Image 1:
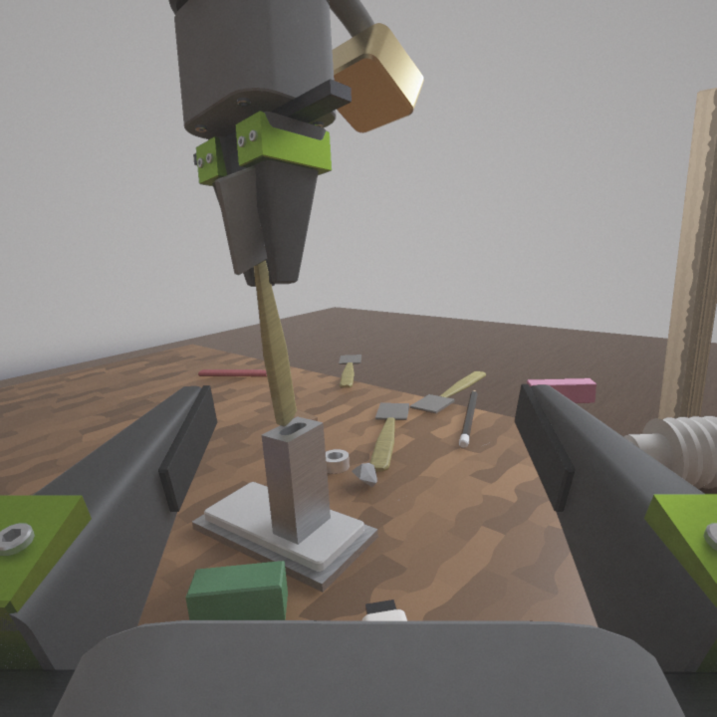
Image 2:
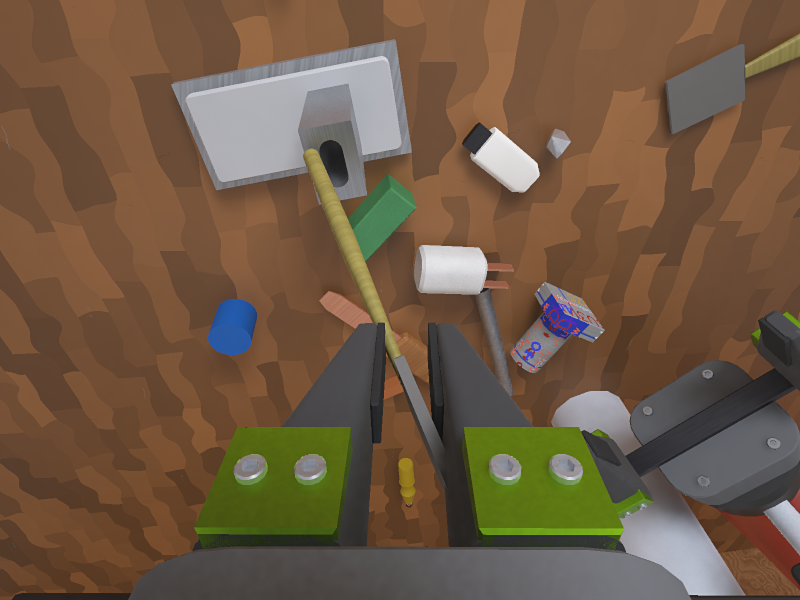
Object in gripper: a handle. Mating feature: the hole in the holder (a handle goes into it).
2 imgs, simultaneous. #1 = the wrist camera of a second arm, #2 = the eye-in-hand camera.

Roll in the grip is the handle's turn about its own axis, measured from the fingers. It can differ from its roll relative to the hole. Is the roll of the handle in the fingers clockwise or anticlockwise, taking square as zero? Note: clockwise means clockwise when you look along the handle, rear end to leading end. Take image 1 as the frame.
Anticlockwise
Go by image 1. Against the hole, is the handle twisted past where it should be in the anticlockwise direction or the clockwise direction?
anticlockwise
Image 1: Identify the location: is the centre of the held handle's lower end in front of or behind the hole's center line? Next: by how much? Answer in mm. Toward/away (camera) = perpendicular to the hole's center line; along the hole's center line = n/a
7.8 mm behind
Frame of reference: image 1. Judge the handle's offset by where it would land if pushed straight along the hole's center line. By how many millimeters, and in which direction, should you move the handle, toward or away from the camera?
7.8 mm toward the camera
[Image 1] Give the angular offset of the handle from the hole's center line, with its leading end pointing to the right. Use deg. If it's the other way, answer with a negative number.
3
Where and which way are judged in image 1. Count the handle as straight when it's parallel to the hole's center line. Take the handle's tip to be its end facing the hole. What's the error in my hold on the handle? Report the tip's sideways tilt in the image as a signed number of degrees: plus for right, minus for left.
3°
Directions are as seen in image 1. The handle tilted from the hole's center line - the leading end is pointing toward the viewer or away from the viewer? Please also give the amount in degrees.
21° away
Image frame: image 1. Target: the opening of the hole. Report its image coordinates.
x=292, y=428
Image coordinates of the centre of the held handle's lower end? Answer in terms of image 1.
x=287, y=421
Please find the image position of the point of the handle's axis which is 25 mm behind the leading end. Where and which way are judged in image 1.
x=281, y=387
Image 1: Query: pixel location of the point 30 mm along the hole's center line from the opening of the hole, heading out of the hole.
x=287, y=377
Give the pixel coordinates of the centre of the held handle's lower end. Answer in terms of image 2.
x=312, y=160
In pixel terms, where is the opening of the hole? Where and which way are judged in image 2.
x=334, y=164
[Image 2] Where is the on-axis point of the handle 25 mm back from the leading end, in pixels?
x=329, y=201
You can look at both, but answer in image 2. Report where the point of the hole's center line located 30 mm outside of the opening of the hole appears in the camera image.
x=333, y=197
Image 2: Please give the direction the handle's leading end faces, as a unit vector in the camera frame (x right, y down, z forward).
[-0.35, -0.74, 0.58]
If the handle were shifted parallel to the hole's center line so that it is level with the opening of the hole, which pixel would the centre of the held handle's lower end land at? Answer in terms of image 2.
x=312, y=159
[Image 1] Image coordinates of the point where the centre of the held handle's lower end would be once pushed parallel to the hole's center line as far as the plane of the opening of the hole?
x=287, y=424
